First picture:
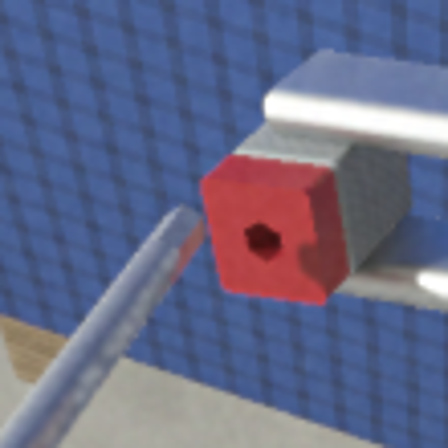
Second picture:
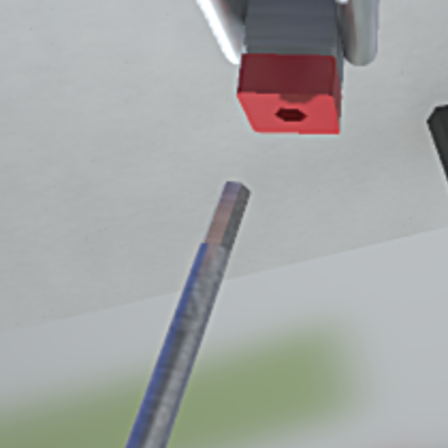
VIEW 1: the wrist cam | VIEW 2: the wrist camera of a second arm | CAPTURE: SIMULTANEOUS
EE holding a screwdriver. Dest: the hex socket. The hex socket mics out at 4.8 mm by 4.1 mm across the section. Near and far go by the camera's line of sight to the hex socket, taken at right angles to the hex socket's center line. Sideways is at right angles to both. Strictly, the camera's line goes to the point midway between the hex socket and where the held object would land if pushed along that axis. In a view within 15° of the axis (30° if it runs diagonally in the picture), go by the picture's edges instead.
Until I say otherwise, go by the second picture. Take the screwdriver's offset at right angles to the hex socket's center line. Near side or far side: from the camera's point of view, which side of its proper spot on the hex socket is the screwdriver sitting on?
Far side
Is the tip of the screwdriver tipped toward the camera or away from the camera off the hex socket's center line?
Away
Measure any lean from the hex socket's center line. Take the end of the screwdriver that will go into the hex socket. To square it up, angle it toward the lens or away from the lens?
Toward the lens
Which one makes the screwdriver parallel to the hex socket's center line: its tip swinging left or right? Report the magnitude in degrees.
Left, 10°
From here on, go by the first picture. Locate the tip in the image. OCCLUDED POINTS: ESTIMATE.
(187,224)
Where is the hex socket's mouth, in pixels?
(263,242)
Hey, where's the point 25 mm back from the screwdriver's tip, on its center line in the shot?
(115,323)
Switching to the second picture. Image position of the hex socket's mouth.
(290,115)
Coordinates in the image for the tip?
(236,188)
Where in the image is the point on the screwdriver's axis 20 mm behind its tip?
(189,323)
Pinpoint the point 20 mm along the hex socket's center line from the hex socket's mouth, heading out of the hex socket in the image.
(278,254)
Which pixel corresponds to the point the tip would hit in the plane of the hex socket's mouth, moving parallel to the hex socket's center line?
(245,119)
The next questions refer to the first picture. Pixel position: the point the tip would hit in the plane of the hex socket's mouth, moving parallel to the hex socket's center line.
(237,178)
